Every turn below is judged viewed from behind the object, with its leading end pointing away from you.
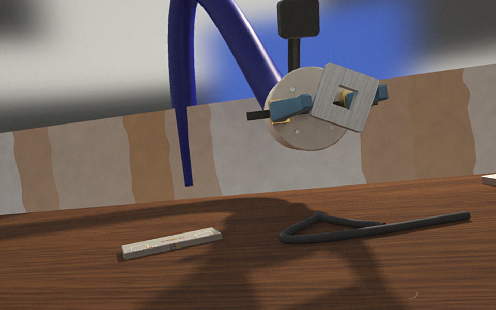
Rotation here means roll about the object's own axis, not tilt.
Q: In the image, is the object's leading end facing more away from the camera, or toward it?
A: Toward

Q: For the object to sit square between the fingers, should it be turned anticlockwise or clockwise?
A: Clockwise

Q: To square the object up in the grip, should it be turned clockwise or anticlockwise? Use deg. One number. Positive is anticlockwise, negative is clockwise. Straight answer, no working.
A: -26
